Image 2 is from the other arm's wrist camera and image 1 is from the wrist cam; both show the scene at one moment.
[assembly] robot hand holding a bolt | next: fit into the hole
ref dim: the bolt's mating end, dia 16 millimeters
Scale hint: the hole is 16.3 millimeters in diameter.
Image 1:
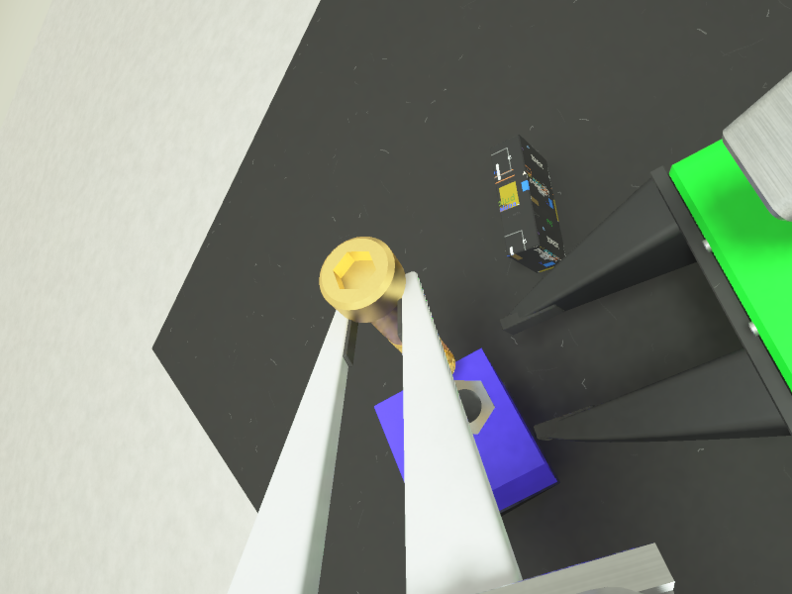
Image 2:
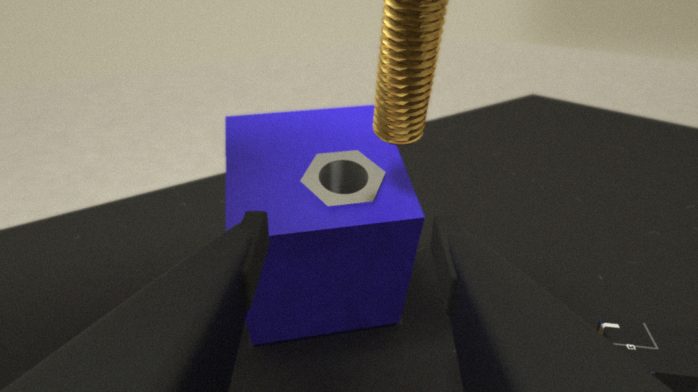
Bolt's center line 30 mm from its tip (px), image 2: (410, 38)
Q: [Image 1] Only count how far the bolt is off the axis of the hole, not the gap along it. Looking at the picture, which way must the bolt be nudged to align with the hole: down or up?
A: Down
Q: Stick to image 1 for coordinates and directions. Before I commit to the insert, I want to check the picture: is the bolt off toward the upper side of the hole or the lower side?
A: It's off toward the upper side in the picture.
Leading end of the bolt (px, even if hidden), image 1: (439, 365)
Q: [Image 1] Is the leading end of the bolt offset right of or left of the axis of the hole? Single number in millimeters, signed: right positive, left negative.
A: -6.6
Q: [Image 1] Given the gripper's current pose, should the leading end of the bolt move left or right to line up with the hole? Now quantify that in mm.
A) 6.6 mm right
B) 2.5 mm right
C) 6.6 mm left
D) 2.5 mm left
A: A
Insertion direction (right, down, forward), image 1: [0.33, 0.41, 0.85]
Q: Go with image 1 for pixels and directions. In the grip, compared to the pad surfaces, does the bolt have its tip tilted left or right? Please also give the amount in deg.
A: 0°
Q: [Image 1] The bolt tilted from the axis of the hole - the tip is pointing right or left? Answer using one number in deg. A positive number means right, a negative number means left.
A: 0
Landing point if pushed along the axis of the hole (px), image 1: (449, 376)
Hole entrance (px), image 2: (343, 176)
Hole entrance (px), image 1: (464, 406)
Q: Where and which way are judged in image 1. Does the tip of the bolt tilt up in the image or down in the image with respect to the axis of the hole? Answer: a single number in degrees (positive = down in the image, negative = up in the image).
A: 0
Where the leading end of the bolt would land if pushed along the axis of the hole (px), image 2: (391, 171)
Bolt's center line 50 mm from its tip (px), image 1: (404, 326)
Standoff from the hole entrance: 17.3 mm
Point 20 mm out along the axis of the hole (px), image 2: (345, 127)
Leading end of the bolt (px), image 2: (397, 130)
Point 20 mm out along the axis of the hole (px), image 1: (453, 395)
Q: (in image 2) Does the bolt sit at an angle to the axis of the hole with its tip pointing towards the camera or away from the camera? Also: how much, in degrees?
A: 0°
